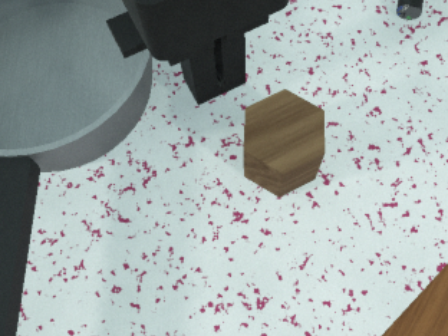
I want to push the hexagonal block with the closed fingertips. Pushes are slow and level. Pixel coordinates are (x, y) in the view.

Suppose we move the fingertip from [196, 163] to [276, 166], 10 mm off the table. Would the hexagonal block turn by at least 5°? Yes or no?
Yes
